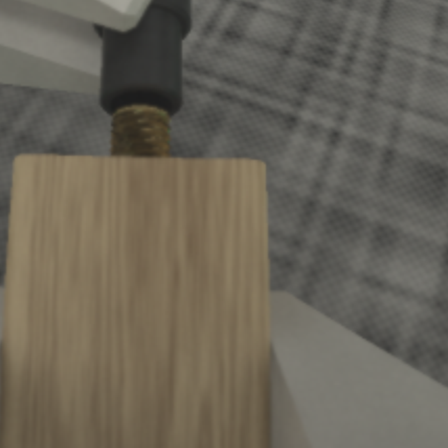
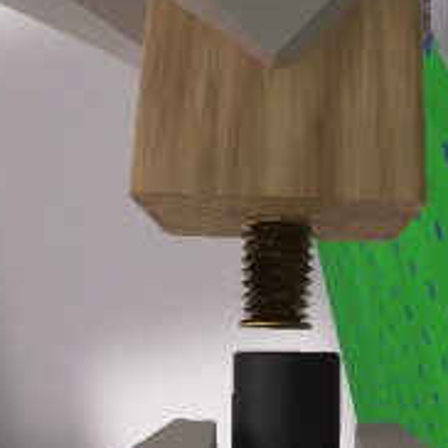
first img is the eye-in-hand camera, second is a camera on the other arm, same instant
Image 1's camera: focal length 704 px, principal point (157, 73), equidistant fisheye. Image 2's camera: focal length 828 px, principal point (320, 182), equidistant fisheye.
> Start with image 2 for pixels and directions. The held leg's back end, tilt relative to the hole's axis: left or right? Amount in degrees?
1° right
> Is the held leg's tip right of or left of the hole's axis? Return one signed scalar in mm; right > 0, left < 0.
-1.3
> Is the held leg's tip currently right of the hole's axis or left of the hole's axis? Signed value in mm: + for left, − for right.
1.3
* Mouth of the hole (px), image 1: (141, 106)
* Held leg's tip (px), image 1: (140, 117)
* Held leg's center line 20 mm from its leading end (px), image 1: (137, 266)
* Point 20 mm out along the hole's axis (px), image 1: (138, 249)
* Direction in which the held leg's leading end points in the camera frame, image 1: [0.01, -0.87, 0.49]
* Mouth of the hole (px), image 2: (287, 351)
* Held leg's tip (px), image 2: (275, 328)
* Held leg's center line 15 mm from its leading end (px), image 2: (279, 188)
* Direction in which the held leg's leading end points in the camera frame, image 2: [-0.02, 0.98, -0.21]
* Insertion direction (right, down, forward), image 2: [-0.01, 0.98, -0.22]
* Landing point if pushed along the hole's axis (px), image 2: (274, 351)
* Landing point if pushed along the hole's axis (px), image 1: (141, 101)
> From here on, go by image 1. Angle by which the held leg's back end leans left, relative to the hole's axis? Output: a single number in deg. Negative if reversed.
0
